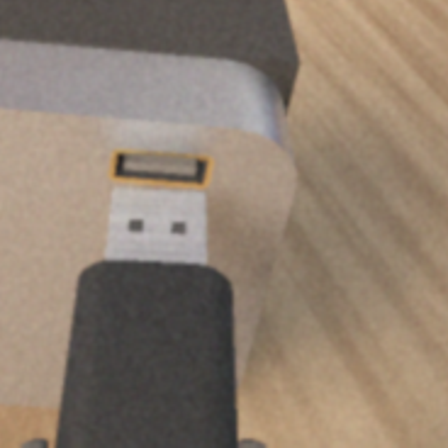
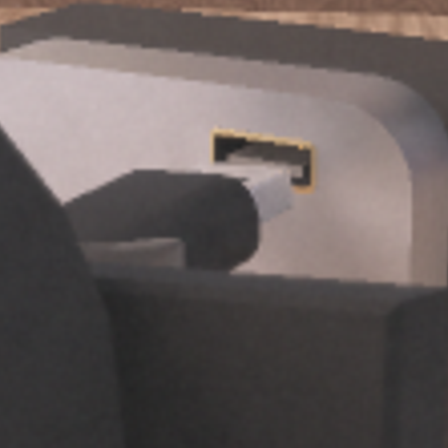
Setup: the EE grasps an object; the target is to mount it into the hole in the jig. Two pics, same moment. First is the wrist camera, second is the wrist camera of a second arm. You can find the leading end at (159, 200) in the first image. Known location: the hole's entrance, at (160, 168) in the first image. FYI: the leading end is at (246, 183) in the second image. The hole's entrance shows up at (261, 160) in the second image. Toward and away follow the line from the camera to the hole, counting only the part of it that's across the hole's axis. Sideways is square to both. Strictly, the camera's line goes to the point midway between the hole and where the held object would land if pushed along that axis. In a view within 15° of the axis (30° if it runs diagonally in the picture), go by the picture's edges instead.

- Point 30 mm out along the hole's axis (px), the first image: (165, 404)
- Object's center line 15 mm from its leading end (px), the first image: (153, 310)
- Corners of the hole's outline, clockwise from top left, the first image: (116, 151), (209, 159), (204, 184), (113, 177)
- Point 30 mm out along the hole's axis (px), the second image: (121, 235)
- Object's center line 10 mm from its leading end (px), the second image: (199, 209)
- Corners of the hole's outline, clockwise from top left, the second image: (214, 133), (311, 147), (310, 188), (214, 173)
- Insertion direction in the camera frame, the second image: [0.52, -0.27, 0.81]
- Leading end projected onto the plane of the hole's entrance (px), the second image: (261, 175)
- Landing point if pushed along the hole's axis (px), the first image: (158, 177)
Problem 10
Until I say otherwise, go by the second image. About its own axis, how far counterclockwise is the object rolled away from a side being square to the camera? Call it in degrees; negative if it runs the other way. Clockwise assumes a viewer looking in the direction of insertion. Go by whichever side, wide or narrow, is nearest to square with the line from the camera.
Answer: -27
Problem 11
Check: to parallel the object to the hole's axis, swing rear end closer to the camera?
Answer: Yes
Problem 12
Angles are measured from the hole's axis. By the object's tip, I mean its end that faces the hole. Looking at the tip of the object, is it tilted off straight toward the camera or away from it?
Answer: Toward
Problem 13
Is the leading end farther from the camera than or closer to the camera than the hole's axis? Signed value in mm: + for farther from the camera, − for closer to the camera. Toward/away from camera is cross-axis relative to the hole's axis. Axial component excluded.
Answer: 1.1
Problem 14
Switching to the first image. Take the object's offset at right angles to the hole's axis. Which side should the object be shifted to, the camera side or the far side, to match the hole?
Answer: The camera side, 1.8 mm.
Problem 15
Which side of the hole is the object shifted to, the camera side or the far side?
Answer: The far side, 1.8 mm.
